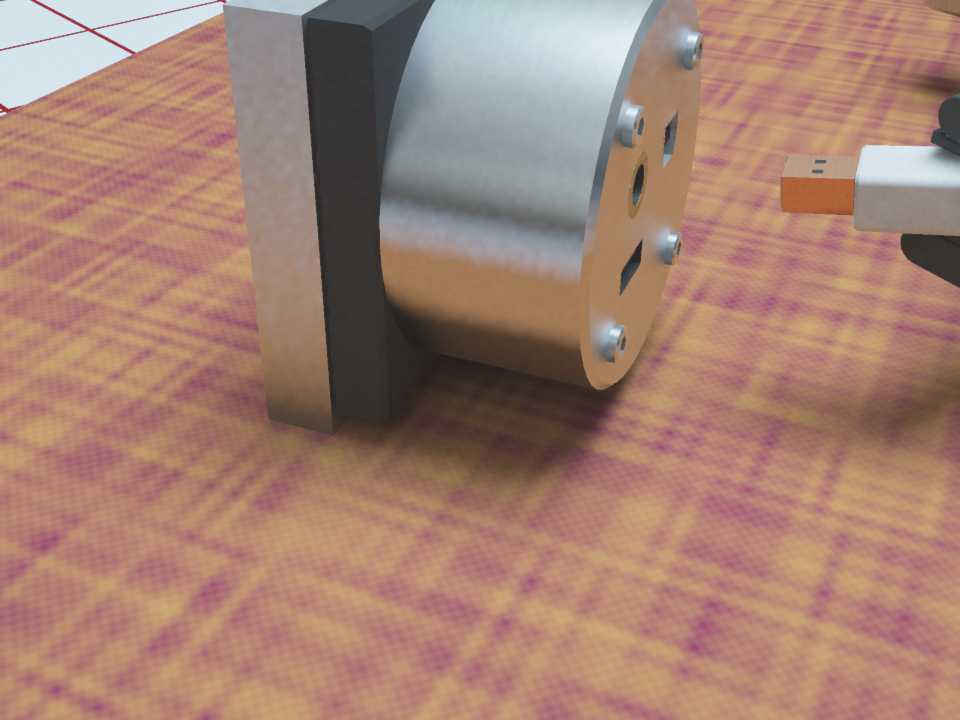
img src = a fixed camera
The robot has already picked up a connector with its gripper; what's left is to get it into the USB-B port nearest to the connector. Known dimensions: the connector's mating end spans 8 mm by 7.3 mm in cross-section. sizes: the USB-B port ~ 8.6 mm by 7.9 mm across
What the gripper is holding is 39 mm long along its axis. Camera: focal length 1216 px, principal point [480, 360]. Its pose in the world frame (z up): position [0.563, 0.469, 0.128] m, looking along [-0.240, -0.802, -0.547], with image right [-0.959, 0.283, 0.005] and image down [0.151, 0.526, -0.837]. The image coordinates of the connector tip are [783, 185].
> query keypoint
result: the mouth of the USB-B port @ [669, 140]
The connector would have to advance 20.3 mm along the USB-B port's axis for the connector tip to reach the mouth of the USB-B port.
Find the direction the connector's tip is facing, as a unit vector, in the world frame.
[0.79, -0.60, -0.13]
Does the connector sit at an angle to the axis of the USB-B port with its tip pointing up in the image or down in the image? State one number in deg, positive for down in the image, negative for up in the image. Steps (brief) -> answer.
Tip at [783, 185]
20 mm back along its center line: [909, 189]
If it were straight, that would be at [907, 205]
The difference has a component of 16.2 px up in the image
At about 6.27 px/mm, that's 16.2 / 6.27 = 2.6 mm
Its back end leans asin(2.6 / 20) = 7° that way, so its tip points down in the image
Final answer: +7
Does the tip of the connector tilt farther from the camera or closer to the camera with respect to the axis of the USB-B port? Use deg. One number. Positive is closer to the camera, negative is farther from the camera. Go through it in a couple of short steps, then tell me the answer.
If it were straight, the connector would be seen about 84° from end-on
It's seen about 82° from end-on
Its back end leans 84 - 82 = 2° closer to the camera, so its tip points farther from the camera
Final answer: -2
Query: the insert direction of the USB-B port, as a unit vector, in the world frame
[0.78, -0.63, 0.00]
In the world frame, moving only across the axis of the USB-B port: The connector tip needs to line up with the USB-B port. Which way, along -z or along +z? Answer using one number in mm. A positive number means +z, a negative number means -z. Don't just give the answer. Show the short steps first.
Move down in the image ≈ -4.3 mm, along [0.25, 0.31, -0.92]
Move farther from the camera ≈ -1.2 mm, along [-0.57, -0.71, -0.40]
z: -4.3 × -0.92 + -1.2 × -0.4 = 4.4 mm
Final answer: +4.4
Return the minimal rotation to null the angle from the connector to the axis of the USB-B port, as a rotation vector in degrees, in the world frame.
[-5, -6, -2]
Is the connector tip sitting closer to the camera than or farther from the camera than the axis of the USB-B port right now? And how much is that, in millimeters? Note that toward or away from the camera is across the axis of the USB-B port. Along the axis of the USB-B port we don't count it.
Farther, 1.2 mm
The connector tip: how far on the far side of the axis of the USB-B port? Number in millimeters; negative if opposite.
+1.2
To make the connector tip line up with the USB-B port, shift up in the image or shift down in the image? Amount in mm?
Up, 4.3 mm
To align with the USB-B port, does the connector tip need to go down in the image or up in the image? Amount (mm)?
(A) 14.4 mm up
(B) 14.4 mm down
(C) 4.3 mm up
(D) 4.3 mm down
C
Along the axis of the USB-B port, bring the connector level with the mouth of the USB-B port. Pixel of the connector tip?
[666, 165]
